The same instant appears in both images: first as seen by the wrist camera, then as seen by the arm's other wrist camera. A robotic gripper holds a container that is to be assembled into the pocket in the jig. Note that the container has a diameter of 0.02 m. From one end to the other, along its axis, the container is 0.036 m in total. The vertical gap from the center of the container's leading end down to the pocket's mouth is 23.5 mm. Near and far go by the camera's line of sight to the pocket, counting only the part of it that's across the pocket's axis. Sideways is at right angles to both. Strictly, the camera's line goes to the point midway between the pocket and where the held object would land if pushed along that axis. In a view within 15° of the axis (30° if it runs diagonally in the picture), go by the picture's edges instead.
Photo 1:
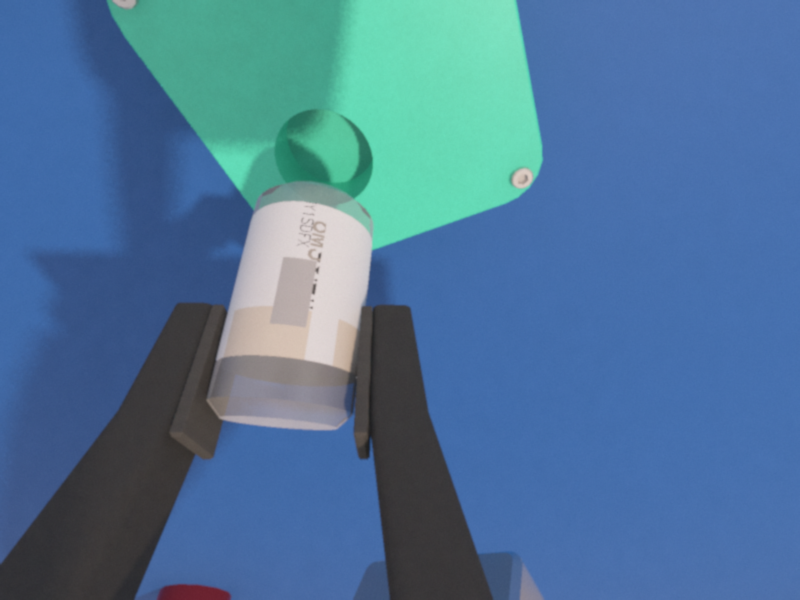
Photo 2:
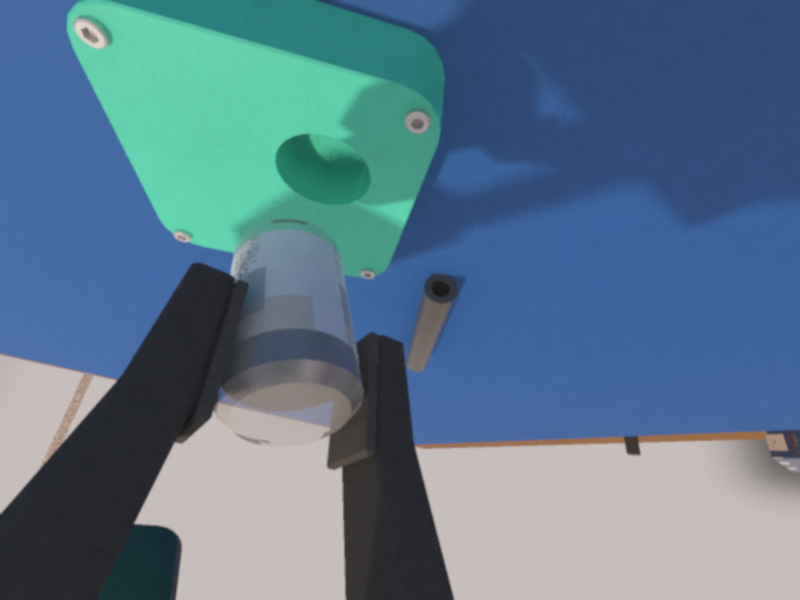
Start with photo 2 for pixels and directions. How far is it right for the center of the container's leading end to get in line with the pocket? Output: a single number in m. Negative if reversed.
0.0026
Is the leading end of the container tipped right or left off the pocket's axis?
left
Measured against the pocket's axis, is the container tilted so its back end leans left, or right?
right
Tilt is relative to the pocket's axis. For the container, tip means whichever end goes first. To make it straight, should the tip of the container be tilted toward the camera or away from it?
The tip should be tilted 23° toward the camera.
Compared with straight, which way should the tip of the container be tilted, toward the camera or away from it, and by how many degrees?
Toward the camera, 23°
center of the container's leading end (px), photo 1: (317, 211)
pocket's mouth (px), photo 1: (324, 161)
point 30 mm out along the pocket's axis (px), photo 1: (296, 235)
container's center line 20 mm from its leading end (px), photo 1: (298, 319)
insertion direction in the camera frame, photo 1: [0.01, -0.67, 0.74]
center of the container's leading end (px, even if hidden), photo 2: (289, 256)
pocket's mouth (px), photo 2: (323, 173)
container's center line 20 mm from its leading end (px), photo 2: (290, 331)
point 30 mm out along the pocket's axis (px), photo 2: (294, 288)
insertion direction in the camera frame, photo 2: [0.10, -0.89, 0.45]
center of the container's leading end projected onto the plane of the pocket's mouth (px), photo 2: (312, 169)
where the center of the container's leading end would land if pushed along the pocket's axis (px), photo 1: (335, 157)
